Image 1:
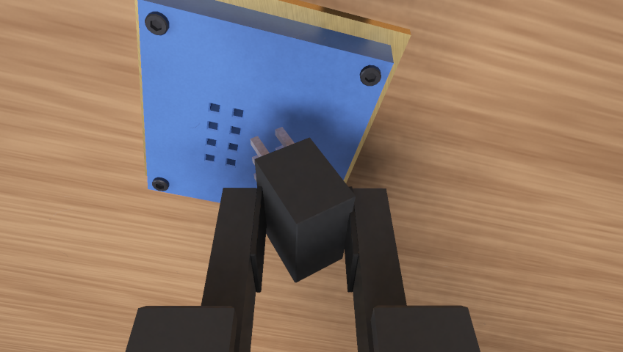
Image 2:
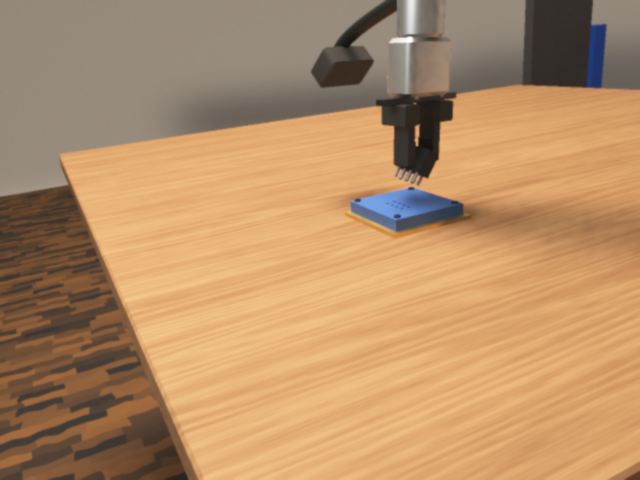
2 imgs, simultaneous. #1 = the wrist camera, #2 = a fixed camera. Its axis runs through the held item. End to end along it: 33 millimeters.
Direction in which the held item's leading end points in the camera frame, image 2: [-0.42, 0.91, 0.05]
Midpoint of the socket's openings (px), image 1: [223, 137]
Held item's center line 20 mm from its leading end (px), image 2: [415, 162]
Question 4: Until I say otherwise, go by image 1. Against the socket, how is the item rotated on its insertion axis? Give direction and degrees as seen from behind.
Anticlockwise 13°
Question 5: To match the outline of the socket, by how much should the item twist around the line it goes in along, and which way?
Clockwise, 13°.
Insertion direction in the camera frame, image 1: [0.05, -0.70, 0.71]
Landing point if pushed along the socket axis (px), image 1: [274, 125]
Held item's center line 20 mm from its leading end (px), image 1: [299, 208]
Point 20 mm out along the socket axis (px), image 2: [397, 184]
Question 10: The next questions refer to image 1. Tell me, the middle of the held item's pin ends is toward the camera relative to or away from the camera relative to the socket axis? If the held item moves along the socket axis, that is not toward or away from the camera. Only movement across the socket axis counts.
Toward
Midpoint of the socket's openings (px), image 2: [398, 205]
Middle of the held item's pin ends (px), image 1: [268, 162]
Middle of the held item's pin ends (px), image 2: [406, 180]
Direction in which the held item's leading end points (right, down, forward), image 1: [-0.51, -0.69, 0.52]
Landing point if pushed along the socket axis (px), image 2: [406, 199]
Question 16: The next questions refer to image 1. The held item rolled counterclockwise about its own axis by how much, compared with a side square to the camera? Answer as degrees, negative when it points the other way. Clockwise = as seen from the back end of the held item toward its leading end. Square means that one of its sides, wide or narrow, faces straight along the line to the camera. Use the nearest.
-19
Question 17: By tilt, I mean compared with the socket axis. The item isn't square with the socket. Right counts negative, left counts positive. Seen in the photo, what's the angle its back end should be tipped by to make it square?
34°
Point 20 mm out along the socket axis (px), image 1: [210, 176]
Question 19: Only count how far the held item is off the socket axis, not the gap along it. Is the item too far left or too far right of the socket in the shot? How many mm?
Right, 16.4 mm
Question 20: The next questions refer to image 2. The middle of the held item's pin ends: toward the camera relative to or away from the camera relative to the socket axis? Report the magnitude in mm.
Away, 18.2 mm
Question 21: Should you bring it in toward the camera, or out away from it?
In toward the camera
